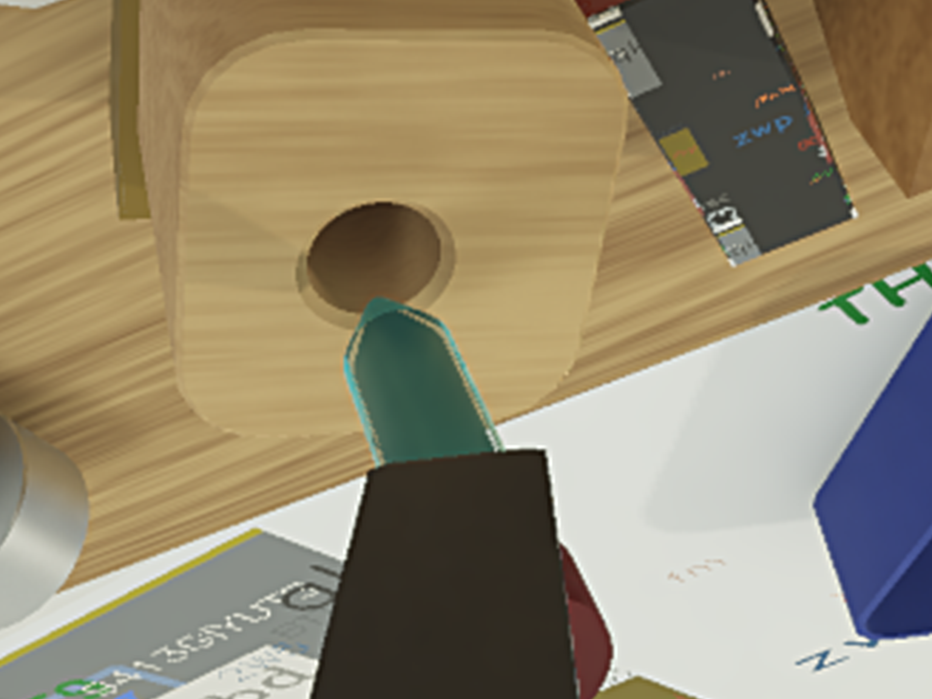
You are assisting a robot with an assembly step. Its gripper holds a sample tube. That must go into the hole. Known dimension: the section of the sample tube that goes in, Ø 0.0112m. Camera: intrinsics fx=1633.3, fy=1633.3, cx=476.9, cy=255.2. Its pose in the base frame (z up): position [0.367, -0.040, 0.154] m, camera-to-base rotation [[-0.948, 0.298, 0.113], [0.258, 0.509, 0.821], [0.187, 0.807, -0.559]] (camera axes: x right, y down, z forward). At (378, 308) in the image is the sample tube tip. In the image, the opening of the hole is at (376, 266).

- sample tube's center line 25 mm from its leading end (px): (435, 444)

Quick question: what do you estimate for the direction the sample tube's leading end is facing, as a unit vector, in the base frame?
[0.20, 0.40, -0.90]
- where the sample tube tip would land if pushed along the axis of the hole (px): (374, 294)

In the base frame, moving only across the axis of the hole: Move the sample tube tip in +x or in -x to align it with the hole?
-x

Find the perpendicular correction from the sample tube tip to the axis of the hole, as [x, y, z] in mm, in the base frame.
[-1.5, -3.0, -1.1]

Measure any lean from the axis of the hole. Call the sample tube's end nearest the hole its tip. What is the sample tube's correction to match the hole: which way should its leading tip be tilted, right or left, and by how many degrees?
Right, 2 degrees

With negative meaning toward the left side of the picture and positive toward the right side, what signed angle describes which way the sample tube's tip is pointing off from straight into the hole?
-2°

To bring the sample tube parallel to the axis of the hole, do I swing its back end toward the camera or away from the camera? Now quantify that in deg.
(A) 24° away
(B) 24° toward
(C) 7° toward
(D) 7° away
D

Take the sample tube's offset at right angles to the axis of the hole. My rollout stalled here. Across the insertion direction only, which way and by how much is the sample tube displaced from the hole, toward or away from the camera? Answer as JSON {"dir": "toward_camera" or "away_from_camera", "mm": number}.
{"dir": "away_from_camera", "mm": 3.4}

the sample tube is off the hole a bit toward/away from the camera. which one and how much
away, 3.4 mm
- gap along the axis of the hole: 2.5 mm

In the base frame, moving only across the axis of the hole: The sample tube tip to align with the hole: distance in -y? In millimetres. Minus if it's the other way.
+3.0
